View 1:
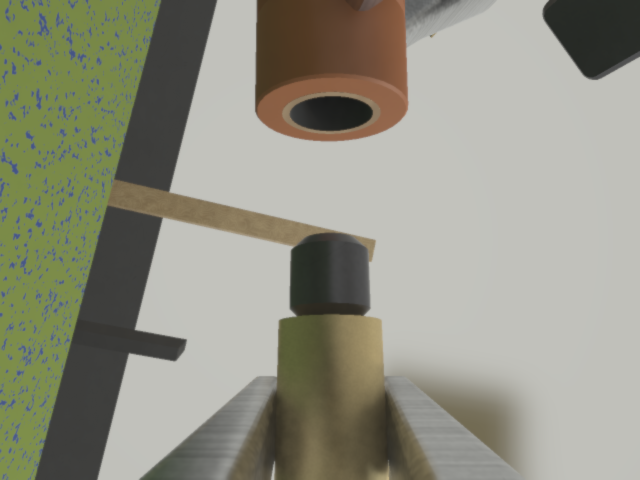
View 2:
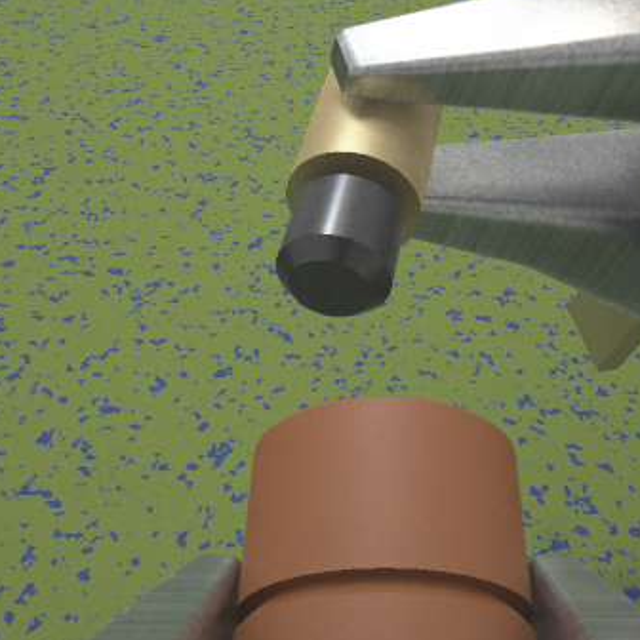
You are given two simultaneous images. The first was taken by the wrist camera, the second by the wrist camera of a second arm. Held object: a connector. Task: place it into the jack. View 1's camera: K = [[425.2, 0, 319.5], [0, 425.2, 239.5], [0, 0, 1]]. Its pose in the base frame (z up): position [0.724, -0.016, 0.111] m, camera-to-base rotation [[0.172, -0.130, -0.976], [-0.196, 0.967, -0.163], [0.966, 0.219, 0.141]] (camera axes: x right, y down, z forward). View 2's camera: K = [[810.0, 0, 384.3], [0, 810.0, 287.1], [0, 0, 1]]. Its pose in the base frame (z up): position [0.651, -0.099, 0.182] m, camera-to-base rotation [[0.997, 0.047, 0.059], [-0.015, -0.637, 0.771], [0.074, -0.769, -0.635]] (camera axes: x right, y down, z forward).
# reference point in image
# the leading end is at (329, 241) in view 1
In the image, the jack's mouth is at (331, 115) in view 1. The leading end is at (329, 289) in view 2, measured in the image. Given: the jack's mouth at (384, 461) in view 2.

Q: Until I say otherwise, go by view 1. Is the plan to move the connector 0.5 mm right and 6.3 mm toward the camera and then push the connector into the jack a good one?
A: No. Tilt the connector's back end 10° away from the camera, pivoting on its leading end. Then make that move, and guide it straight in.
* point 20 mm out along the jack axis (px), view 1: (332, 232)
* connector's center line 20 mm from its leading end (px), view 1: (330, 358)
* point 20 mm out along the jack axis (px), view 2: (384, 300)
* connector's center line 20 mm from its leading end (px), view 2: (362, 174)
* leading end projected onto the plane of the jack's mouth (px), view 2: (320, 455)
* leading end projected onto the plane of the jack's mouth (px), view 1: (328, 129)

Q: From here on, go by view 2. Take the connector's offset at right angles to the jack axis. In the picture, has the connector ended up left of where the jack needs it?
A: Yes
